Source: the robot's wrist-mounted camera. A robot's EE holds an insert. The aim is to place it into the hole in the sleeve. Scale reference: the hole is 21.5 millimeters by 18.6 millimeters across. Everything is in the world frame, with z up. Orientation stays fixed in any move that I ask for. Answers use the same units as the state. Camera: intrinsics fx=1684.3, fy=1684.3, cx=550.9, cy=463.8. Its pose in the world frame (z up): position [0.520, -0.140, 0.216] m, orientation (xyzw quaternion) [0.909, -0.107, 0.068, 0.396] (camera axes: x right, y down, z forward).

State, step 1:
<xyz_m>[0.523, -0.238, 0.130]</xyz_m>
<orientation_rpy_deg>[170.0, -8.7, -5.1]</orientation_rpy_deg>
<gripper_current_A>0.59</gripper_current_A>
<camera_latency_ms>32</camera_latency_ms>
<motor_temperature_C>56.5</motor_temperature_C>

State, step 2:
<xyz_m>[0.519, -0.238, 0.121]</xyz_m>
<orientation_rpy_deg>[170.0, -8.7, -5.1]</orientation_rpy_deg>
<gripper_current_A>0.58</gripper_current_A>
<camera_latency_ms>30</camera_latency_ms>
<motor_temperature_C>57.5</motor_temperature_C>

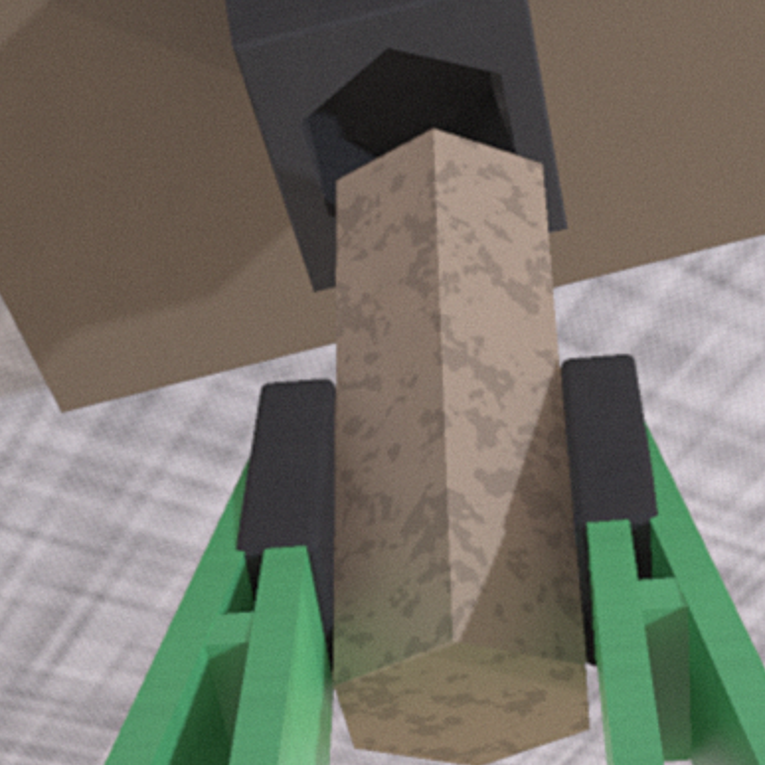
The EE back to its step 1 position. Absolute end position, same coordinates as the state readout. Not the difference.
[0.523, -0.238, 0.130]
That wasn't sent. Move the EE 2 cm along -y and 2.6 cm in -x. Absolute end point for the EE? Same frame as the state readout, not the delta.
[0.493, -0.258, 0.121]
